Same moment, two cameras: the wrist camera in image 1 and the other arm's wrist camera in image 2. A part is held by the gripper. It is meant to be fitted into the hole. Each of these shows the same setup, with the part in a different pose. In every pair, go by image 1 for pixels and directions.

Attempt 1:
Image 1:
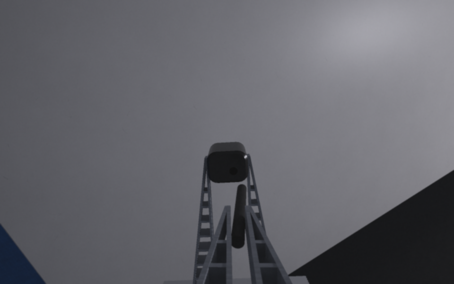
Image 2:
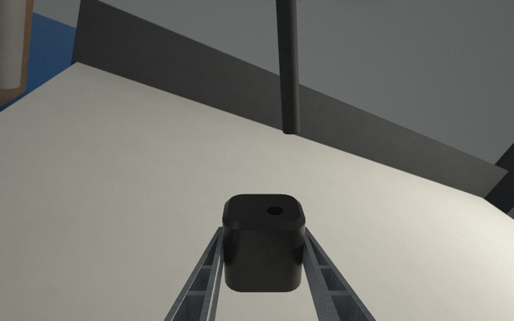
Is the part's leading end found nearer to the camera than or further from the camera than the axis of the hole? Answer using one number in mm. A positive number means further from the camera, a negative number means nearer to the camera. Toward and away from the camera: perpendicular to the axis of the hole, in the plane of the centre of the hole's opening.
0.7
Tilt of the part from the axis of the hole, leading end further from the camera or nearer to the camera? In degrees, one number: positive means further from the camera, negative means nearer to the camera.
2.2
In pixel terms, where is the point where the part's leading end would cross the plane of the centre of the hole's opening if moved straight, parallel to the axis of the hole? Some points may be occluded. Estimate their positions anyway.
(239, 171)

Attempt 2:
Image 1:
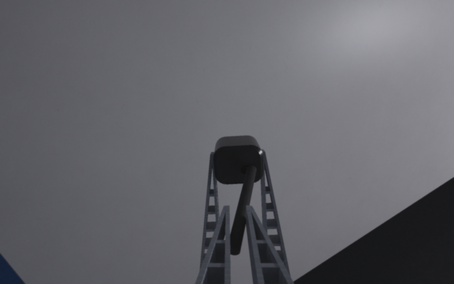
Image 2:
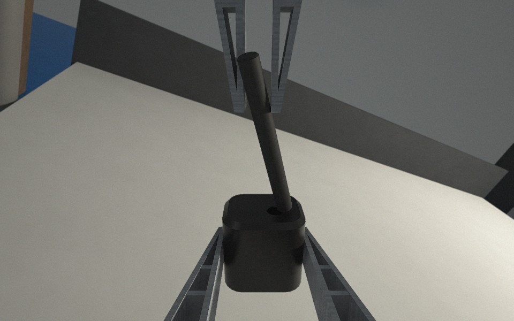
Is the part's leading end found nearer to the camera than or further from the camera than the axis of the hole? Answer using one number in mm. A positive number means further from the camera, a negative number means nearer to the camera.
-0.2
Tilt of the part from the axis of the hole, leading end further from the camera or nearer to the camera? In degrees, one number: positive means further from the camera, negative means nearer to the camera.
-14.2
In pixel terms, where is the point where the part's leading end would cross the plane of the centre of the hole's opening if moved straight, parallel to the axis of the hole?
(251, 168)

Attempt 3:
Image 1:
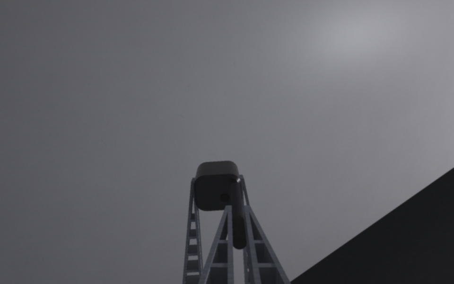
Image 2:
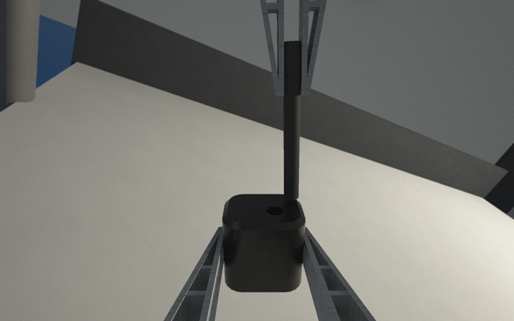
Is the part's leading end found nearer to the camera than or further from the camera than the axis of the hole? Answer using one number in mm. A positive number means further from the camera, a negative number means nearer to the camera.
-6.9
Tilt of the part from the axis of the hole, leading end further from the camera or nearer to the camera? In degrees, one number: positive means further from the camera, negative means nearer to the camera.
0.0
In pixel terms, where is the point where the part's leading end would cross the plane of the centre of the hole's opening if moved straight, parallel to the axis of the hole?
(235, 185)

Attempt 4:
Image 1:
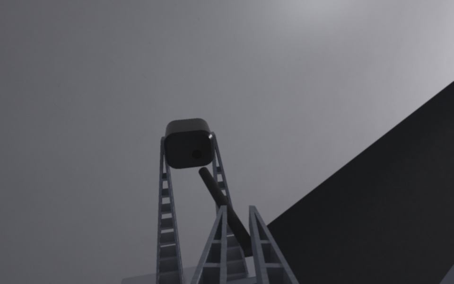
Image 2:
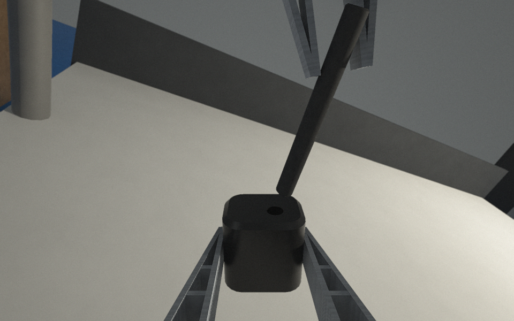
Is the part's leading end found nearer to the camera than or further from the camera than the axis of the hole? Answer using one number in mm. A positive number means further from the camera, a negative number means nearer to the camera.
5.7
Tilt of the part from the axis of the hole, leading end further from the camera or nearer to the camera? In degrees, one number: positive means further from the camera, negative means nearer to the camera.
-12.9
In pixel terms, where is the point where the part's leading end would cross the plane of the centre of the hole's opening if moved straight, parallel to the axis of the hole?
(201, 162)

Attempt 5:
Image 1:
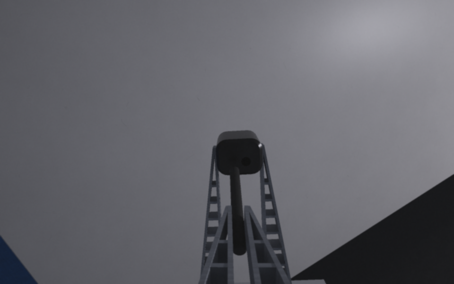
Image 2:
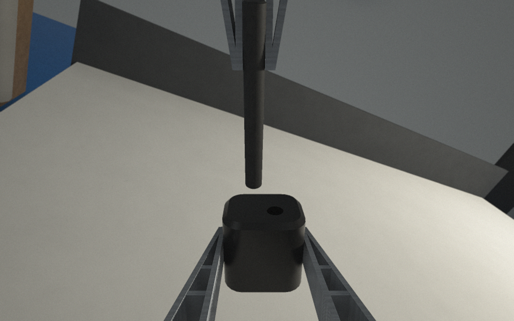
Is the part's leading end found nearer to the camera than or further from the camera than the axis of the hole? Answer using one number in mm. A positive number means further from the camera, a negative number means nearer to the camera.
0.5
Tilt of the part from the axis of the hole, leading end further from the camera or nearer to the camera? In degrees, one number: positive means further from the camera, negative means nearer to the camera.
-15.6
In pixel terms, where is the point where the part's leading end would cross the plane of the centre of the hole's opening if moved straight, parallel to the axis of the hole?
(233, 164)
